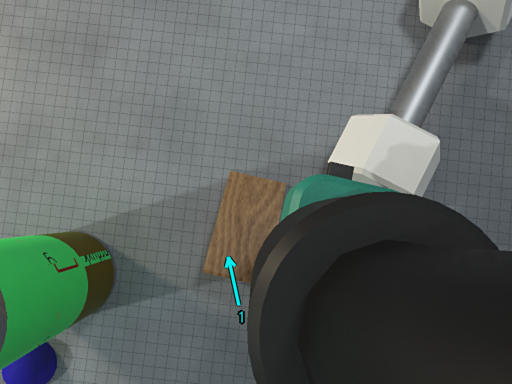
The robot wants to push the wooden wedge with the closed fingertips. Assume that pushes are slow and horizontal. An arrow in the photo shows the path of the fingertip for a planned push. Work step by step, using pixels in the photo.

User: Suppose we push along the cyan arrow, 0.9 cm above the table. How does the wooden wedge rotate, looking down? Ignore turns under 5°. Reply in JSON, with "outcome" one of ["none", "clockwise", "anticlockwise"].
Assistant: Center of mass: (244, 238)
Path: (238, 304) to (228, 258)
Looking along the push, its line passes 1.4 cm left of the center of mass.
Pushing on the left turns it clockwise.
Answer: {"outcome": "clockwise"}
